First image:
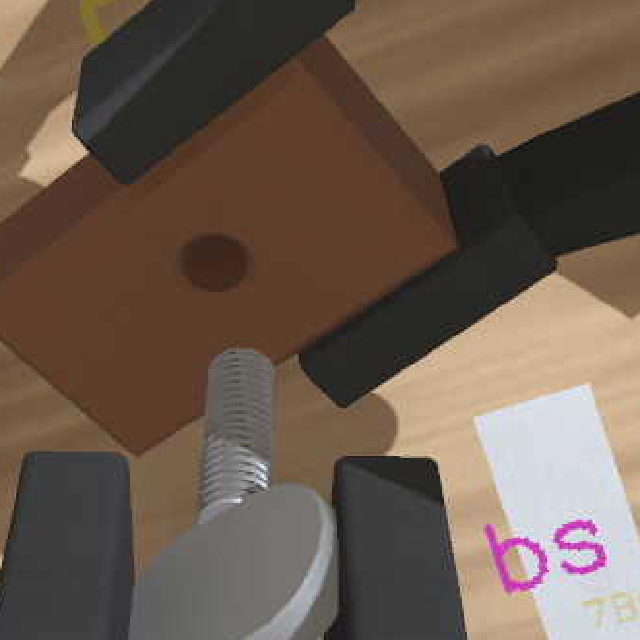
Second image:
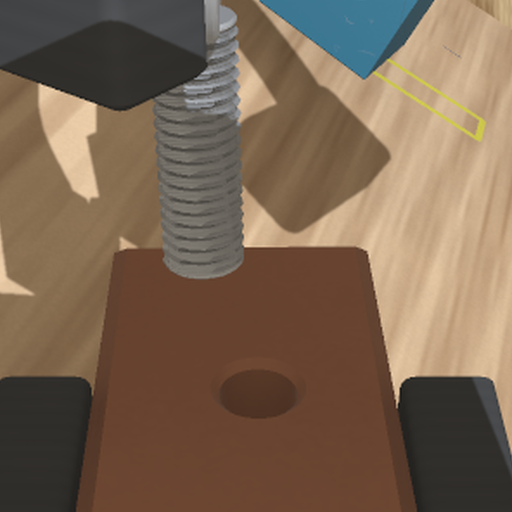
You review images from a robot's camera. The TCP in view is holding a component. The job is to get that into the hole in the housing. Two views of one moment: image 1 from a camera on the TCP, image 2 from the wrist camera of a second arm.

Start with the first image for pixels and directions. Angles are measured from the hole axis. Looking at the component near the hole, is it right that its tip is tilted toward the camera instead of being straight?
Yes

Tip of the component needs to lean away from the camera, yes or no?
Yes

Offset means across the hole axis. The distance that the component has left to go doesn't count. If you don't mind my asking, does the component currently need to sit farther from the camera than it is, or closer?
closer

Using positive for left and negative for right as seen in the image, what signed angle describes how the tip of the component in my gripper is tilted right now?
-2°

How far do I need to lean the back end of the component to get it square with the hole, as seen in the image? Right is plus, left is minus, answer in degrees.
2°
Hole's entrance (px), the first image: x=214, y=268
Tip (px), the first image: x=242, y=372
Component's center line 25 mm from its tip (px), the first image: x=230, y=598
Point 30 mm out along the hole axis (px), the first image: x=205, y=487
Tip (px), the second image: x=204, y=260
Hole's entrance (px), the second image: x=258, y=386
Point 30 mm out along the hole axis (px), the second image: x=260, y=20
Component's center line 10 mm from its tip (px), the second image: x=197, y=132
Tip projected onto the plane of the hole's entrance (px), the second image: x=207, y=387
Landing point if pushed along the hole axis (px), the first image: x=242, y=296
